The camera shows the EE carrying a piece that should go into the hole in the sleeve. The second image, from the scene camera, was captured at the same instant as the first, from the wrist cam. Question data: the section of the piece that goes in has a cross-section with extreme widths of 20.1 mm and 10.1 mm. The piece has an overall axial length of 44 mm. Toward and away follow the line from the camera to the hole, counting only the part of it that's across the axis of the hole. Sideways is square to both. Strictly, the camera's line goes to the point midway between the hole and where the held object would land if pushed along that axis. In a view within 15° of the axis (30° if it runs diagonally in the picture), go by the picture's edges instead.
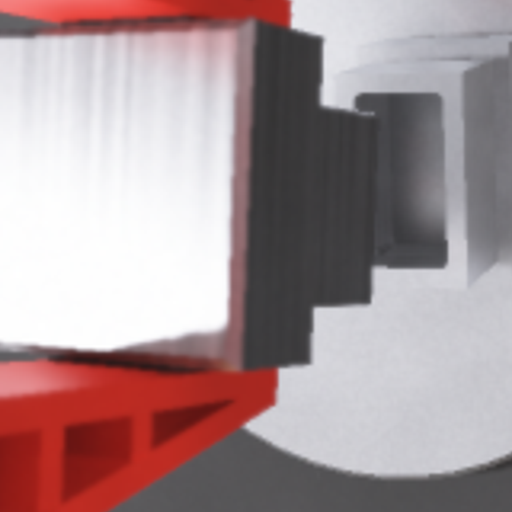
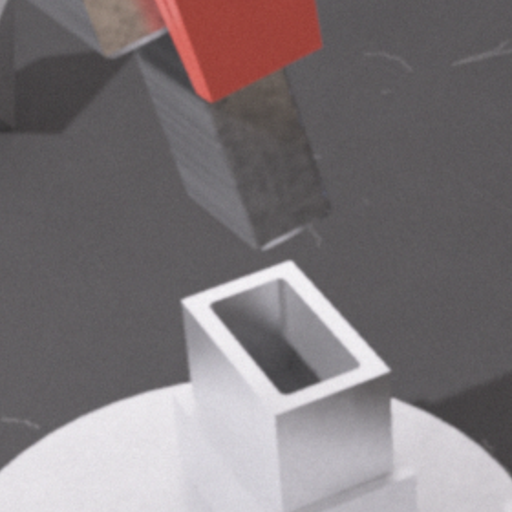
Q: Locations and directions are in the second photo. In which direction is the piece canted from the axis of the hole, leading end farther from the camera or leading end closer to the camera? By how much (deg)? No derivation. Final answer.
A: closer, 7 deg
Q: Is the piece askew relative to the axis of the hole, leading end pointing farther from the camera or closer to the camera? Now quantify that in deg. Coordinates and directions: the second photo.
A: closer, 7 deg
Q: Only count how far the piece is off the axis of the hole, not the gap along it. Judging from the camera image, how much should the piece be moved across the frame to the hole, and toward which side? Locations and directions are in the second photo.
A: 1.4 mm toward the right
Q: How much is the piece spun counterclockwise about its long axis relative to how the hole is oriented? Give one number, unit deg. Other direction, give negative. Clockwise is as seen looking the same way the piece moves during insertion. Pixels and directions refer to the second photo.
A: 0
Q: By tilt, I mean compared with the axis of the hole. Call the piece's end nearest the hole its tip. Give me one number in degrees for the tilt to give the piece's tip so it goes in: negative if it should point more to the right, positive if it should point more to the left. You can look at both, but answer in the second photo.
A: +13°
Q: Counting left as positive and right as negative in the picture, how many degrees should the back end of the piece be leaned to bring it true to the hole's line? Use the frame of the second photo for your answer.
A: -13°
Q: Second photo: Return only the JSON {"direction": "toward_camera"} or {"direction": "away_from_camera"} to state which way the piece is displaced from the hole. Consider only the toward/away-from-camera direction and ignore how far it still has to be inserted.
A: {"direction": "toward_camera"}
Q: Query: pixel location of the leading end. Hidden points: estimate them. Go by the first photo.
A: (337, 209)
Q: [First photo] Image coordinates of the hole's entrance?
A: (400, 181)
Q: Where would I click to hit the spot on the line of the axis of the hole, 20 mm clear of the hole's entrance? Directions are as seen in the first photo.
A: (348, 211)
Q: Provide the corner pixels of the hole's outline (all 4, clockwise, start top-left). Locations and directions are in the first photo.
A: (352, 93), (442, 92), (448, 269), (359, 267)
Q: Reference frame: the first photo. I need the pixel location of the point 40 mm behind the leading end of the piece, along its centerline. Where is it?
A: (123, 193)
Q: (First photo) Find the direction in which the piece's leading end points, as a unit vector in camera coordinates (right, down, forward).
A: [0.53, 0.03, 0.85]
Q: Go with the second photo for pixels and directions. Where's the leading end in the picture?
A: (260, 209)
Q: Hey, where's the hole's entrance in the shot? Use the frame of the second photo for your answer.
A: (283, 334)
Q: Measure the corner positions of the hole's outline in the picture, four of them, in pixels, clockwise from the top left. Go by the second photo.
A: (205, 304), (283, 275), (363, 366), (282, 397)
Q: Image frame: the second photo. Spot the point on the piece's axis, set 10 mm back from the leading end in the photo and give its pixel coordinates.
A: (234, 135)
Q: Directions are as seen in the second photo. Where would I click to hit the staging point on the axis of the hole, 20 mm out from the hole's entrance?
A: (272, 199)
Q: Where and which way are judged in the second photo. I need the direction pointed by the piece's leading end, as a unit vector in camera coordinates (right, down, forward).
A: [0.31, 0.81, 0.49]
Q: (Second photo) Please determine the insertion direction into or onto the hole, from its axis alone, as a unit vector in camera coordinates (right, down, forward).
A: [0.08, 0.79, 0.61]
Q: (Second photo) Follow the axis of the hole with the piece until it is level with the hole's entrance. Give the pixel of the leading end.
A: (271, 338)
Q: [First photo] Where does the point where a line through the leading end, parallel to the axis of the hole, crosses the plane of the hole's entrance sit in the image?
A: (387, 181)
